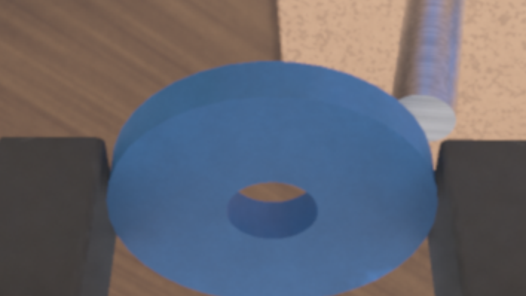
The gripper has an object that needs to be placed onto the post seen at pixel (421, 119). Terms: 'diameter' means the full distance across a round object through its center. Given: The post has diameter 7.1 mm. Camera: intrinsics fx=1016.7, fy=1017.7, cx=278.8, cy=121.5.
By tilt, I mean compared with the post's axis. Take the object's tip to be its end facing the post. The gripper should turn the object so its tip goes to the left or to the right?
So the tip goes to the right.
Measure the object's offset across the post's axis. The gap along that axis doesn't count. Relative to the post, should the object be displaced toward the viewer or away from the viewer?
Away from the viewer
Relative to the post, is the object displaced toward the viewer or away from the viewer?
Toward the viewer
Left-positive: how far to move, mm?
-13.9 mm
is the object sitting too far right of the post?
no
